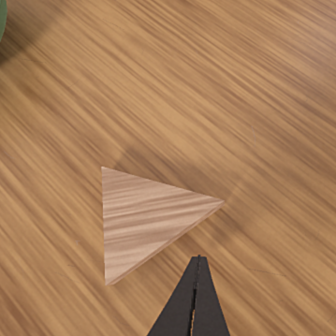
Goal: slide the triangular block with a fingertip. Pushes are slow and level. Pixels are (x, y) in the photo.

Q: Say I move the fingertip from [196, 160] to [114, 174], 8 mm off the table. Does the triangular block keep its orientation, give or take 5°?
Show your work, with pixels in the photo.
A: In the photo, it goes mostly left.
The center of mass is at [147, 216].
The push's line passes above the center of mass.
Pushing left, above the center of mass, turns it counterclockwise.
Answer: No
